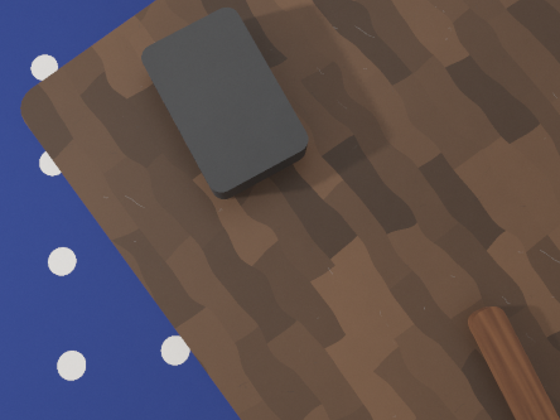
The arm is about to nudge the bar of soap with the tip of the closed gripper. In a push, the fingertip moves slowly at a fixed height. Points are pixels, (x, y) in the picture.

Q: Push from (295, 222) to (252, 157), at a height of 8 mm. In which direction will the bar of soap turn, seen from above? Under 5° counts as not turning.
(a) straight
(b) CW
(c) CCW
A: a
